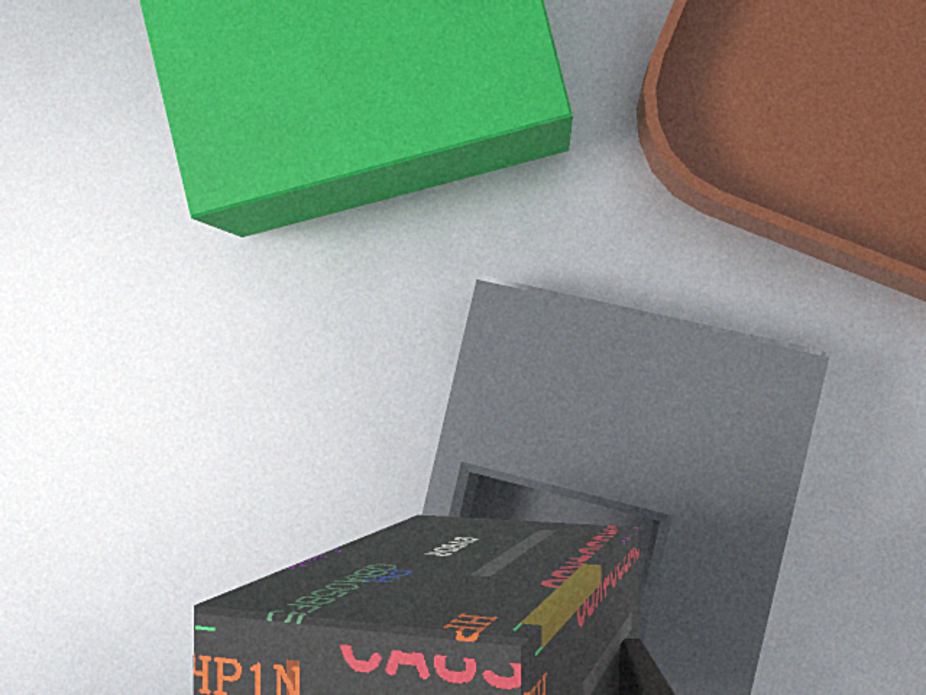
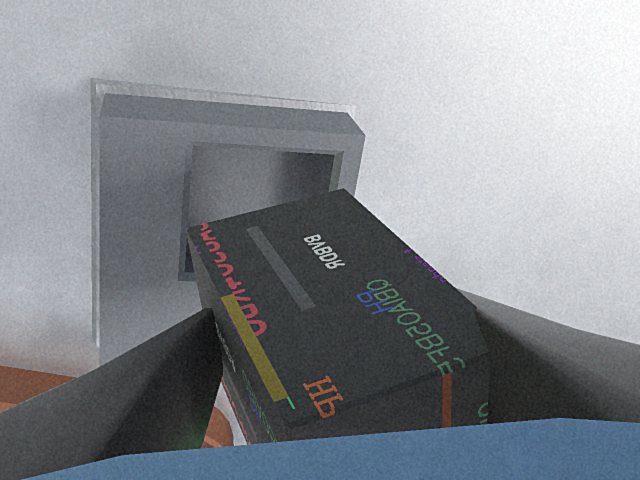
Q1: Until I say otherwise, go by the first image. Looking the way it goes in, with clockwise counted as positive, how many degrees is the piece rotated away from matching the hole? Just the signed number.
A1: -13

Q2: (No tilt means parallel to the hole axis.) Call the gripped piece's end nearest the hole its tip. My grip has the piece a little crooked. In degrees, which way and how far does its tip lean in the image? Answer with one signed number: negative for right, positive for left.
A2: -10°

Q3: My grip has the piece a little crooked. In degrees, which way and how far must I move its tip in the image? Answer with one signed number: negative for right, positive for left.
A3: 10°

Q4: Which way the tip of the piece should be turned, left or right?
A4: It should be turned to the left.
